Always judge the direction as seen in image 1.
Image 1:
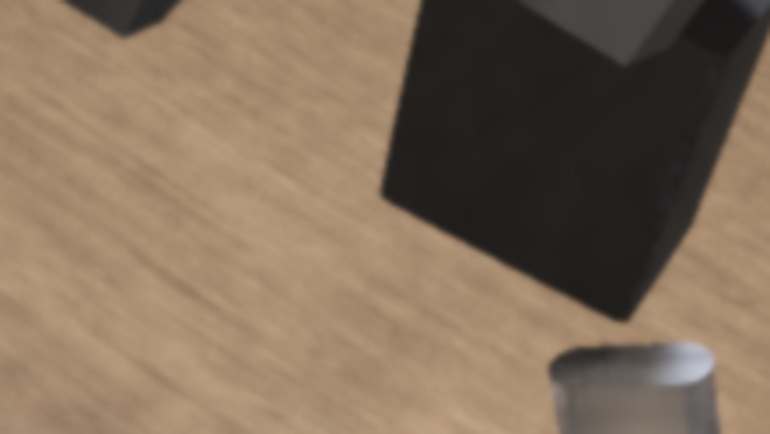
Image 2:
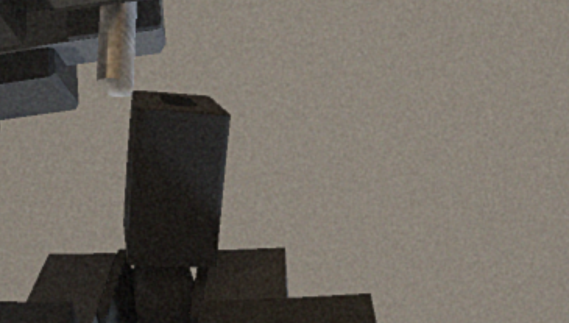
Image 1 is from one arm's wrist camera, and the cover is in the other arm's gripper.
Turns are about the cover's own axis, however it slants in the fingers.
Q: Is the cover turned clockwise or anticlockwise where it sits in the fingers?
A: clockwise
